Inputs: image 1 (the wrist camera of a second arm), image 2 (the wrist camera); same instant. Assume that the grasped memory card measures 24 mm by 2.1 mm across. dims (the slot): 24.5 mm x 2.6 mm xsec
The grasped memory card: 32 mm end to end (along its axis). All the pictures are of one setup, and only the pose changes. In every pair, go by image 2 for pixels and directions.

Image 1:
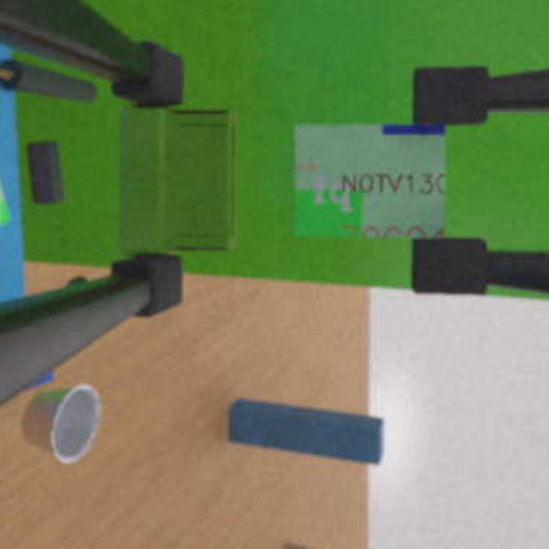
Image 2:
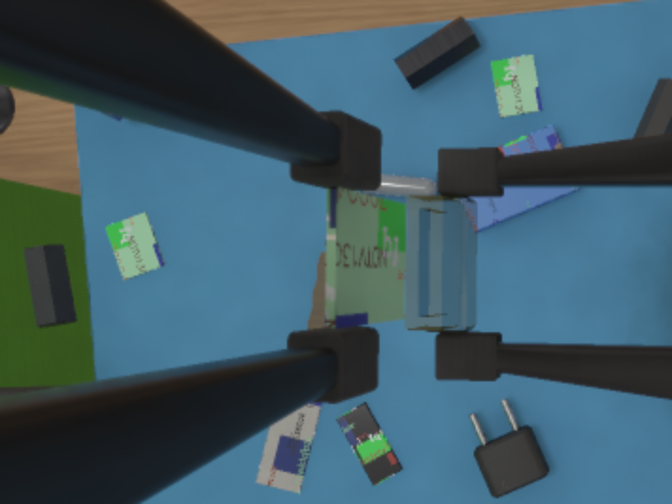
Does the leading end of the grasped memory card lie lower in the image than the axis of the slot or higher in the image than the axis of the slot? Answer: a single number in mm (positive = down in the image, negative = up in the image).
0

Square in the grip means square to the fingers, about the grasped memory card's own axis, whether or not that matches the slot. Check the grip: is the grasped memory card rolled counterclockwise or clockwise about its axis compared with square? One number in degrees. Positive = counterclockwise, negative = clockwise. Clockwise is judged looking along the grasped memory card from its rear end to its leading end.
0.0

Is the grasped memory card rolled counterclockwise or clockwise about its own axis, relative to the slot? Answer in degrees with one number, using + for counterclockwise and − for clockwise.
0.0

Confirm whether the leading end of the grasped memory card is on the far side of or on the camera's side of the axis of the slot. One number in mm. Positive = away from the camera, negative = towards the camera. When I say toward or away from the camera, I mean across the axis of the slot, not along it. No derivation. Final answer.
0

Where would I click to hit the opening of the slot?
[423, 262]

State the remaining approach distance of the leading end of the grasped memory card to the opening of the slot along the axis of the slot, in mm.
14 mm

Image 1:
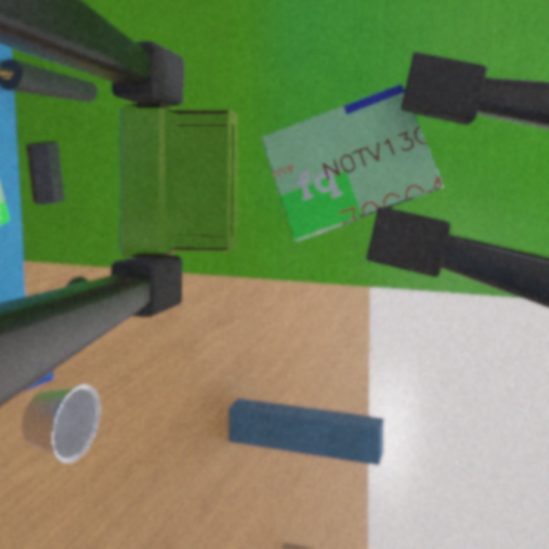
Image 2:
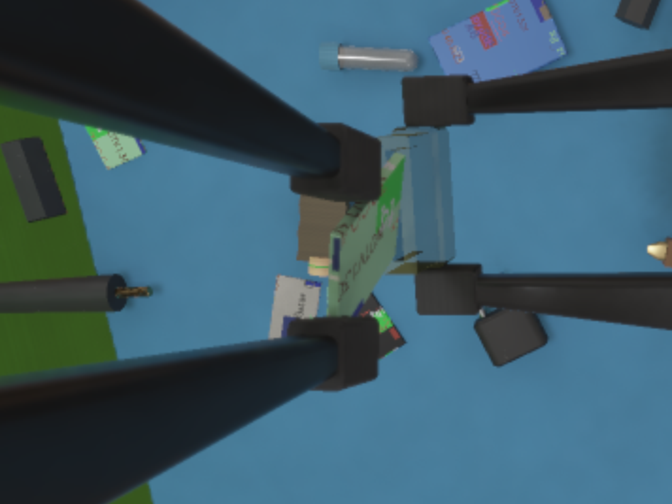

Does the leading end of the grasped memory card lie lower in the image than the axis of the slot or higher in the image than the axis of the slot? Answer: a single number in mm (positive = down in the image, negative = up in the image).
0

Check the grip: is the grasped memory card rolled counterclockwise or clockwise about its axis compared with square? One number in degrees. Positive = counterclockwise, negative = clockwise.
-17.0

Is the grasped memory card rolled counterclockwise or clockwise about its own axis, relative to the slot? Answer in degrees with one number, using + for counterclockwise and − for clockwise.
-16.8

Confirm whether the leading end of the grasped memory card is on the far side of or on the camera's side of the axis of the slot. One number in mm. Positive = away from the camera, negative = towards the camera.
-5

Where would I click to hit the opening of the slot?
[394, 206]

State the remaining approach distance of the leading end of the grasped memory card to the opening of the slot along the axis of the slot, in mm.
11 mm

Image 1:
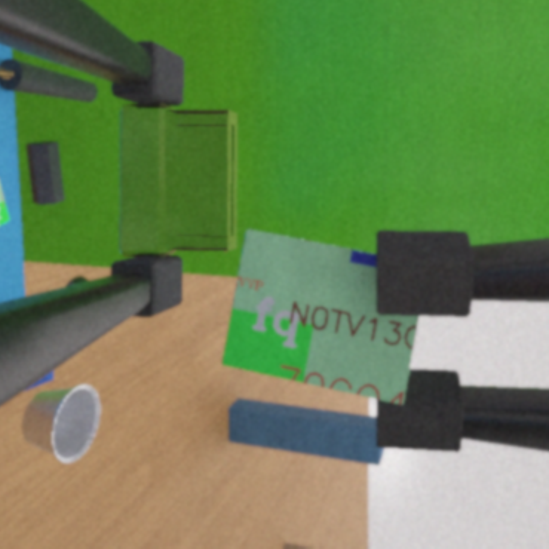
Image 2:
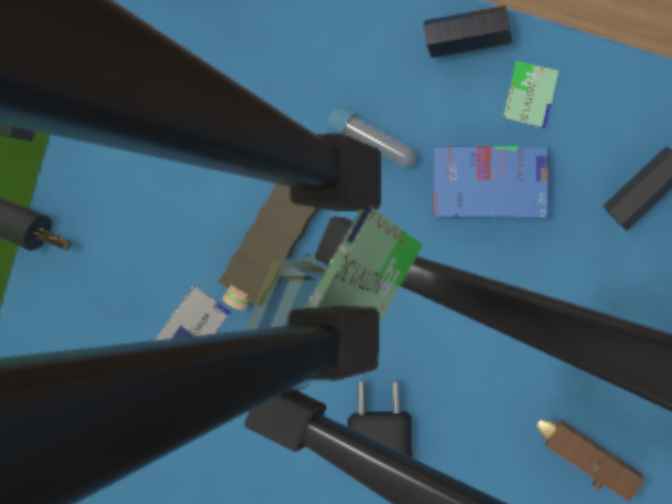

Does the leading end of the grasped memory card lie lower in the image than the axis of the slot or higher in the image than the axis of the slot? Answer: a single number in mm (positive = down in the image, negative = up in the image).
-5

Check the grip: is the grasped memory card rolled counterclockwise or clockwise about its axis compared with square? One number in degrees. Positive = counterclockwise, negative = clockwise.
-26.6

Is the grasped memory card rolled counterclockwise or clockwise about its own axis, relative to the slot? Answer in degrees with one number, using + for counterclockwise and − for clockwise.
-2.7

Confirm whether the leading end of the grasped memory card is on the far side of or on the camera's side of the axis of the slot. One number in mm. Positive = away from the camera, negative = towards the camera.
-34

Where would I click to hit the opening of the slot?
[263, 327]

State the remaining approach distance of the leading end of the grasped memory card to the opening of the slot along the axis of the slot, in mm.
7 mm

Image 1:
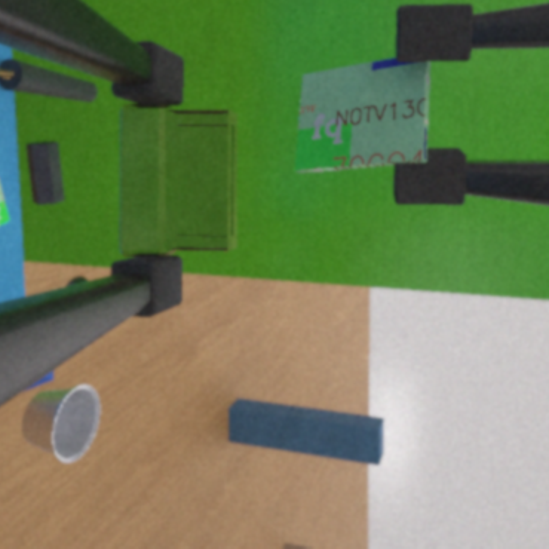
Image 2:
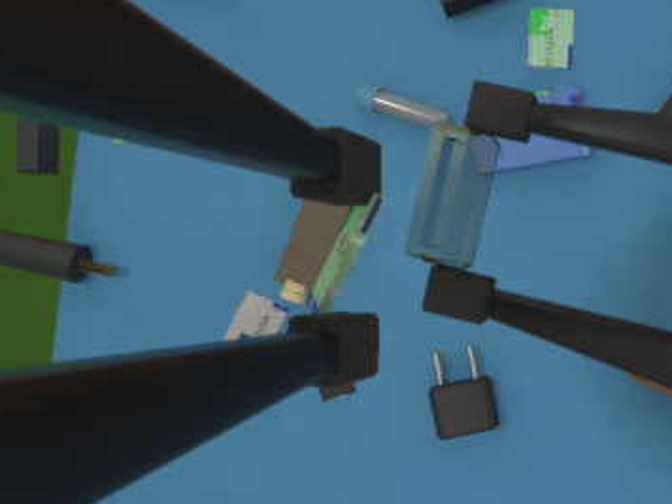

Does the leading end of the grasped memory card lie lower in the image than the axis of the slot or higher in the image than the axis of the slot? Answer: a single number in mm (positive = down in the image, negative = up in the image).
14

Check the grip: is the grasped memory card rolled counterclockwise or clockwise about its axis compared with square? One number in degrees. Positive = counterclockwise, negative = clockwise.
-24.5

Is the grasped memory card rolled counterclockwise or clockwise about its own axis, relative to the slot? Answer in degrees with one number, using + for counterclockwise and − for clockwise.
-13.8

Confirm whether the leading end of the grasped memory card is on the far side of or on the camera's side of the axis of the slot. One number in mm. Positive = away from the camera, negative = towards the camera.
13

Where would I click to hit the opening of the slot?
[437, 191]

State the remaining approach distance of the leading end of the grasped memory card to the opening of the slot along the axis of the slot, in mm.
13 mm
